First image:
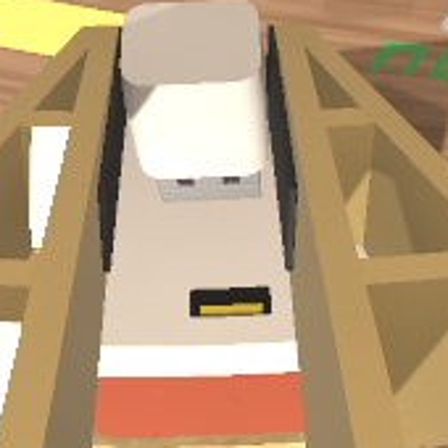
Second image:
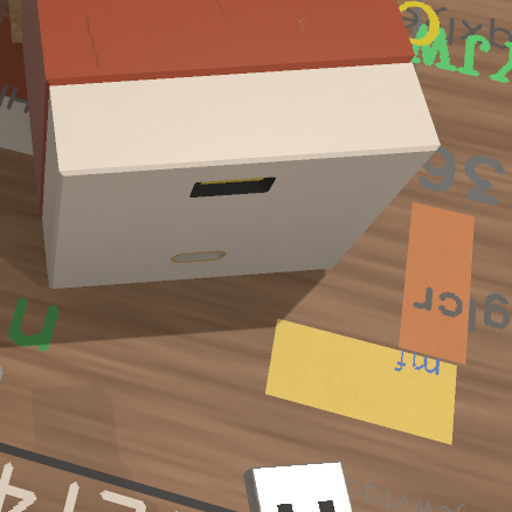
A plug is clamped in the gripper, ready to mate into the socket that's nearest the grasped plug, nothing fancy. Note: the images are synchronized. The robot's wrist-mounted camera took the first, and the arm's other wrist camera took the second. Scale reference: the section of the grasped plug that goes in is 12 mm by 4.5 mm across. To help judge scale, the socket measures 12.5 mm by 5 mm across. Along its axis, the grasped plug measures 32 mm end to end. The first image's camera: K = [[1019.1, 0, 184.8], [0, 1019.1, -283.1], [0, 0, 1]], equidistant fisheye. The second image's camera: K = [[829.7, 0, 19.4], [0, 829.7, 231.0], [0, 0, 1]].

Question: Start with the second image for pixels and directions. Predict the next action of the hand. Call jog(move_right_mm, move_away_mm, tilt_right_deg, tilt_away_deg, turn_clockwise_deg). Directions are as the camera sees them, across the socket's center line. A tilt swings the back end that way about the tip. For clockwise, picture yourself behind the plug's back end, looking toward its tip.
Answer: jog(0.0, -0.1, 0, 0, 0)
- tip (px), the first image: [211, 185]
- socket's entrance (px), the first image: [230, 302]
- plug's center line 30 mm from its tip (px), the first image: [191, 51]
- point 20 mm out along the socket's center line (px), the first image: [222, 254]
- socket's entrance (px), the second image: [232, 187]
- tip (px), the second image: [291, 466]
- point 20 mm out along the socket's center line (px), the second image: [258, 310]
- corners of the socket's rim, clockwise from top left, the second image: [195, 182], [277, 176], [268, 192], [188, 197]
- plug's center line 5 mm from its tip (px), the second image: [299, 506]
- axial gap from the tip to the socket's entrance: 42 mm
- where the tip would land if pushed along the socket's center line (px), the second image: [232, 187]
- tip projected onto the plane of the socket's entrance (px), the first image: [230, 301]
